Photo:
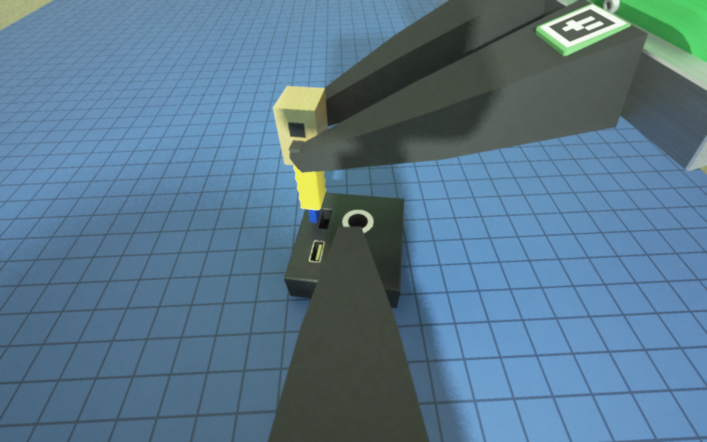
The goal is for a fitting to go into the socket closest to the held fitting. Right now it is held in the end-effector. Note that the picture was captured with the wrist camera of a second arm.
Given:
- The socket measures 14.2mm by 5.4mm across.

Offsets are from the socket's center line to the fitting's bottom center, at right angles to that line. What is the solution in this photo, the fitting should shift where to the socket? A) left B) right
B
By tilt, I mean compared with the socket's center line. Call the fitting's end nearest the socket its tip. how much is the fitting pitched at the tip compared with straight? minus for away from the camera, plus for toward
+3°
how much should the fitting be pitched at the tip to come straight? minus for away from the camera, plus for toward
-3°
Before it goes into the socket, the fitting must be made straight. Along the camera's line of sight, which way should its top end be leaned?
Toward the camera
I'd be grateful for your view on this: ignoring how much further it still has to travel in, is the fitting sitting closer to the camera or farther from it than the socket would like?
farther
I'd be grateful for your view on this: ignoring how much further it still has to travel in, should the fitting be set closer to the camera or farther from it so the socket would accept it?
closer
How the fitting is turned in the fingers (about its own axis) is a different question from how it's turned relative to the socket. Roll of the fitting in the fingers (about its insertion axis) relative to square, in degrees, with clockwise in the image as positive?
15°
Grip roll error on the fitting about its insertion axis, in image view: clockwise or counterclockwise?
clockwise
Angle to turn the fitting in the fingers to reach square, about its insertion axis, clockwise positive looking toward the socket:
-15°
